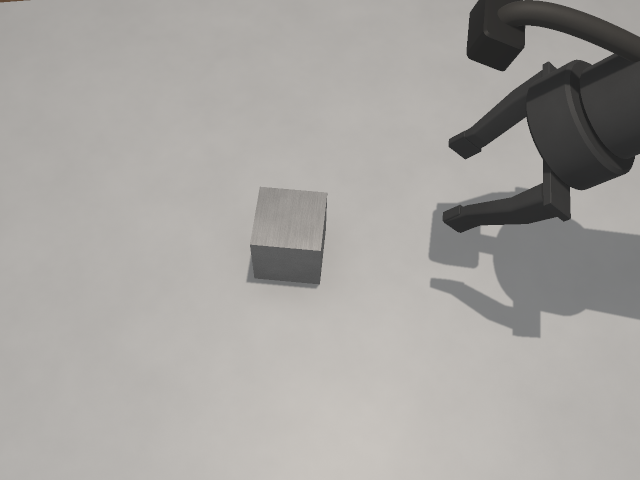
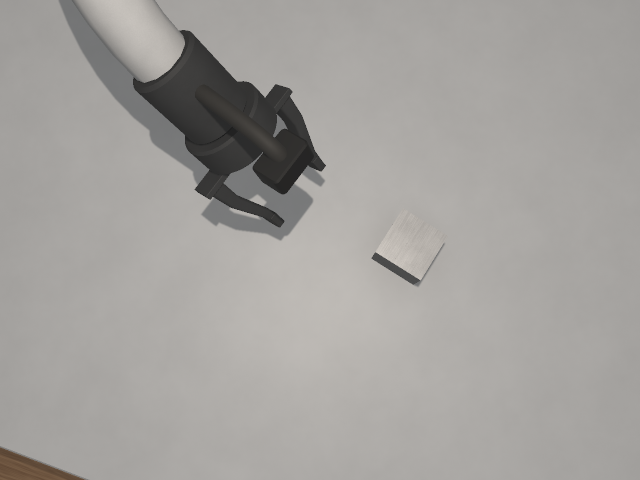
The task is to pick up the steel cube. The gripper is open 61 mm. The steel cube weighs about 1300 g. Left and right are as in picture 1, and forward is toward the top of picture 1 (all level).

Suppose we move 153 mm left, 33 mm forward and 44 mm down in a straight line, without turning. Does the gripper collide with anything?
Yes.
